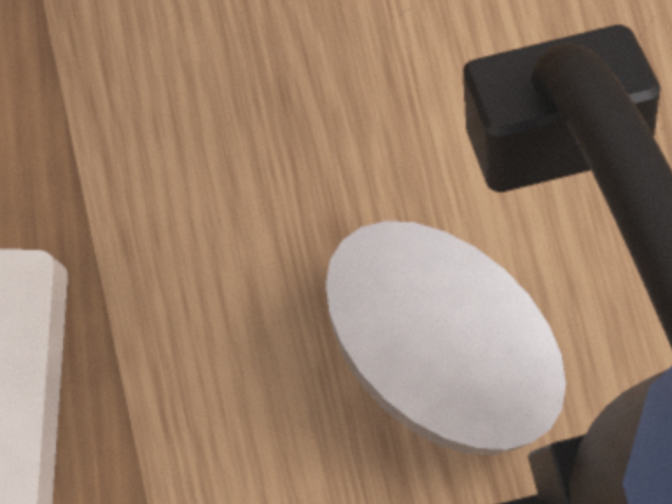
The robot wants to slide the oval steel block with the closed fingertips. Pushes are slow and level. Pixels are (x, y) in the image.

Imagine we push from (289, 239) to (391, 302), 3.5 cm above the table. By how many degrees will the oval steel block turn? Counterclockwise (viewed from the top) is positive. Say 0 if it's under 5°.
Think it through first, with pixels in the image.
In the image, it goes mostly right.
The center of mass is at (441, 342). Projected to the push's height, it's at (444, 336).
The push's line passes through the center of mass.
Pushing right, through the center of mass, slides it with almost no turn.
Answer: 0
